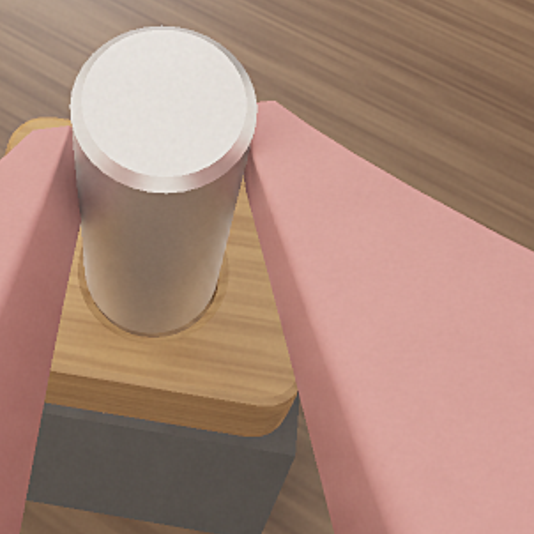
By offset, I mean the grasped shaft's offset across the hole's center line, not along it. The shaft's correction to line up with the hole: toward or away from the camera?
Away
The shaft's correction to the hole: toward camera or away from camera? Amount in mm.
Away from camera, 5.7 mm.
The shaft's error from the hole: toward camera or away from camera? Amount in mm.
Toward camera, 5.7 mm.
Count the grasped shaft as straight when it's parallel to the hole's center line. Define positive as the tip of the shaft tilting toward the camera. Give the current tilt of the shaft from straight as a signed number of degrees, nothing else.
-3
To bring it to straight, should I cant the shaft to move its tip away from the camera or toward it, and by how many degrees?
Tip toward the camera, 3°
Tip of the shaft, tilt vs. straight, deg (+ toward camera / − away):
-3°
